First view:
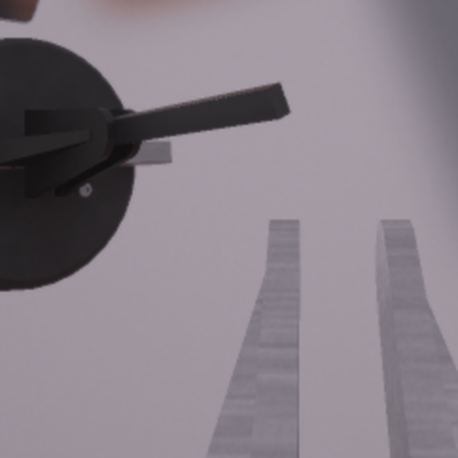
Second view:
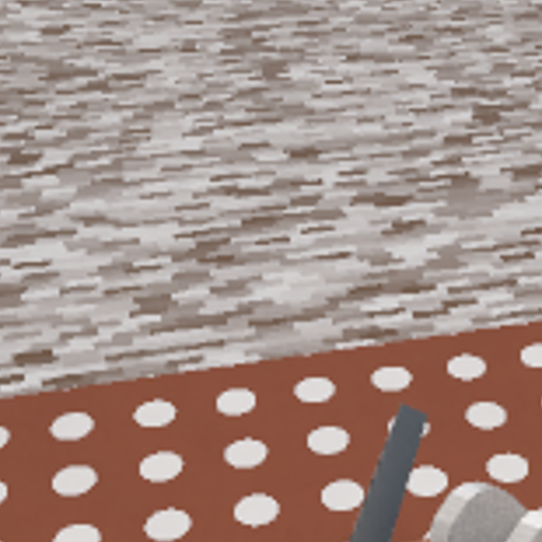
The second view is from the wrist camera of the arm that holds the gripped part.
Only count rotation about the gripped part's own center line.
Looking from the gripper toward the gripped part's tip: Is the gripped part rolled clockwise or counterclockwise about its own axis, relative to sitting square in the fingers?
clockwise

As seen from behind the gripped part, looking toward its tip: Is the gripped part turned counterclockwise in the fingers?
no

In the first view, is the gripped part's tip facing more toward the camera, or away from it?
toward
